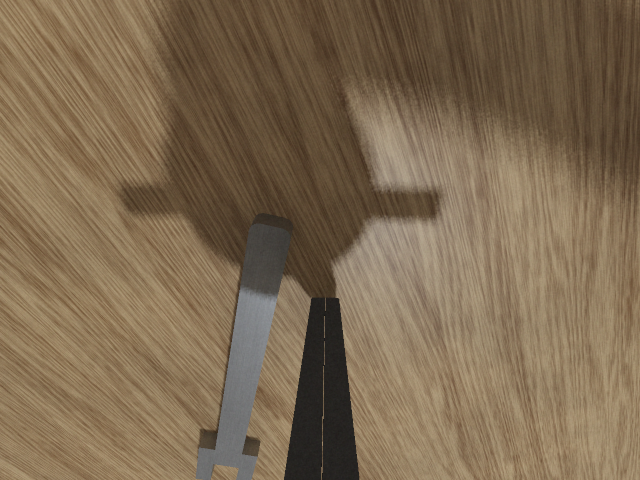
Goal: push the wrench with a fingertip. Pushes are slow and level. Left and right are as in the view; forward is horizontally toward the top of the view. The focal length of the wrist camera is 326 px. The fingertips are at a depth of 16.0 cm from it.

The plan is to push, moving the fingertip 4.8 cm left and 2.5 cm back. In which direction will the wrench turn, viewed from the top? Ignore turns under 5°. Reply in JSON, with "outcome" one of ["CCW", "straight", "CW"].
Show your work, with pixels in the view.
The push goes from (325, 303) to (233, 338).
In the view, it goes mostly left.
The center of mass is at (240, 392).
The push's line passes above the center of mass.
Pushing left, above the center of mass, turns it counterclockwise.
Answer: {"outcome": "CCW"}

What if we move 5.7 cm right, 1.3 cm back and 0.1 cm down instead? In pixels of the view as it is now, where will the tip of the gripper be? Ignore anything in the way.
(436, 324)

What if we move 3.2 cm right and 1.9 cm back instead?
(386, 332)

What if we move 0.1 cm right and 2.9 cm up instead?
(327, 349)

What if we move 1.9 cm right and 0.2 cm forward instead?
(363, 300)
